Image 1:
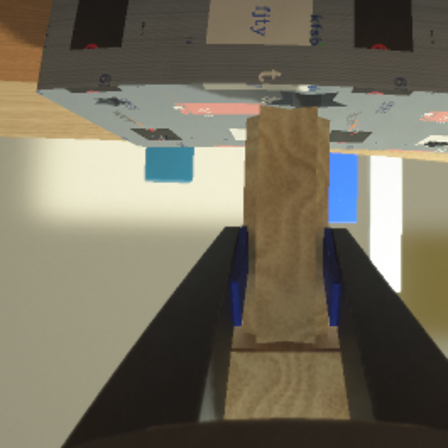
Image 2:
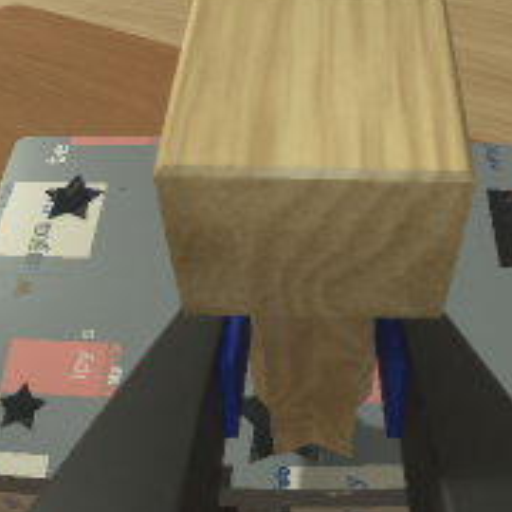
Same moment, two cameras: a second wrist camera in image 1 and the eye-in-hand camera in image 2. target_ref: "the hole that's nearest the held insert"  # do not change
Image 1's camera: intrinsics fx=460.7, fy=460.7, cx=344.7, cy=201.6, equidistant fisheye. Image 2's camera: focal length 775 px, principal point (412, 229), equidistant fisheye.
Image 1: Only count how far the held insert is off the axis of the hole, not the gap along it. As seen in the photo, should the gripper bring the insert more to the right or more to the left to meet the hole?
It should bring it more to the right.
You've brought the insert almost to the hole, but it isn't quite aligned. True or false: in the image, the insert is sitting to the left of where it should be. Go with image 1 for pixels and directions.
True
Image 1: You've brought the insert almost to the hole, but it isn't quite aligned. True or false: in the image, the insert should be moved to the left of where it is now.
False
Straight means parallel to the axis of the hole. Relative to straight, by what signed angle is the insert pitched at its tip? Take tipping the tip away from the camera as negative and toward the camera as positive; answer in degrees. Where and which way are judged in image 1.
-1.8°
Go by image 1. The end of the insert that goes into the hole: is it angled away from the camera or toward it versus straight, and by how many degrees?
Away from the camera, 1.8°
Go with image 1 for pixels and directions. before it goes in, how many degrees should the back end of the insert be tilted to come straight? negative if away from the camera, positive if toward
-1.8°
